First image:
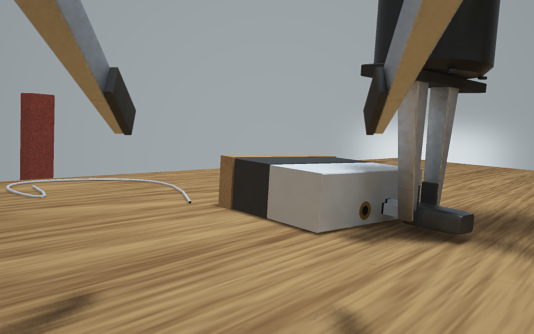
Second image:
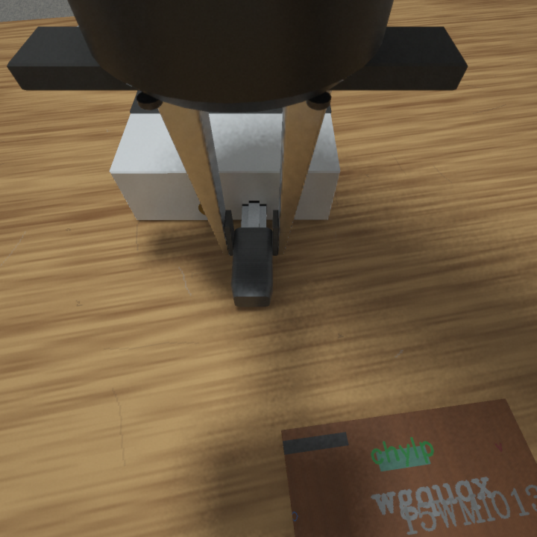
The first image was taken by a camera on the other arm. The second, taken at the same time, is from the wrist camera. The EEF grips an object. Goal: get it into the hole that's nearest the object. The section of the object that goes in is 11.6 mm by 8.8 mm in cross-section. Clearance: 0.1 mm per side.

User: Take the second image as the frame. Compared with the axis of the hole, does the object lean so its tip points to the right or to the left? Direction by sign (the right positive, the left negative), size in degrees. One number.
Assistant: 0
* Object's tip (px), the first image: [388, 207]
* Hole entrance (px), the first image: [387, 207]
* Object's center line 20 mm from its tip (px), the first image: [418, 213]
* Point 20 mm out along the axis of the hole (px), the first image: [416, 213]
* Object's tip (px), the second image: [254, 210]
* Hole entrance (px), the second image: [254, 208]
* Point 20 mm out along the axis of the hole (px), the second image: [253, 241]
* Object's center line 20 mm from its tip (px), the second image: [253, 243]
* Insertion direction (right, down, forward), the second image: [0.00, -0.86, 0.50]
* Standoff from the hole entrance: 1.2 mm
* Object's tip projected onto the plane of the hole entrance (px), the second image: [254, 208]
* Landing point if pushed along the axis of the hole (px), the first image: [387, 207]
